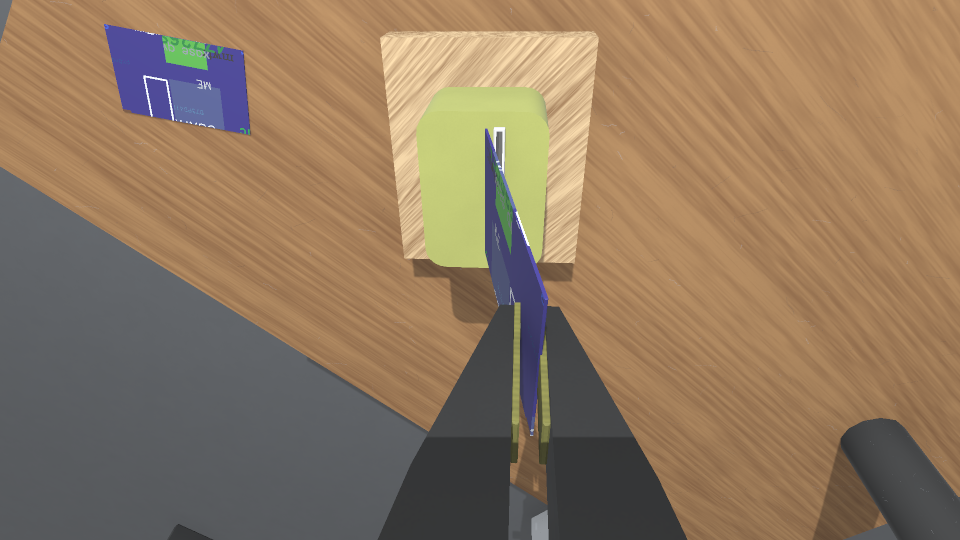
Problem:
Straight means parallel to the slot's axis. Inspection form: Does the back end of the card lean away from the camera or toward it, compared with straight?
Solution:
The back end leans 6.0° away from the camera.
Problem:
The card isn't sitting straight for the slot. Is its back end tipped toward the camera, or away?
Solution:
Away
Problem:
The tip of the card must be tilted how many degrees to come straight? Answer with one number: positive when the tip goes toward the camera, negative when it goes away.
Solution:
-6.0°
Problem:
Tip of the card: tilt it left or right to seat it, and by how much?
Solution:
Right by 13.0°
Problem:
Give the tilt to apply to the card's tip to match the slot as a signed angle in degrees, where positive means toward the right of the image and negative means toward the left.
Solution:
+13.0°
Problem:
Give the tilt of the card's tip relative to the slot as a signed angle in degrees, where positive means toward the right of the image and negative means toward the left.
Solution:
-13.0°
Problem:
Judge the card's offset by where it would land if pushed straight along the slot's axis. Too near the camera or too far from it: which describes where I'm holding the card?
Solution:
Too near the camera.
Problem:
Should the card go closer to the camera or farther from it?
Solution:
Farther
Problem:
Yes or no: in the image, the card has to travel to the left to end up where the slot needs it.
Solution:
No
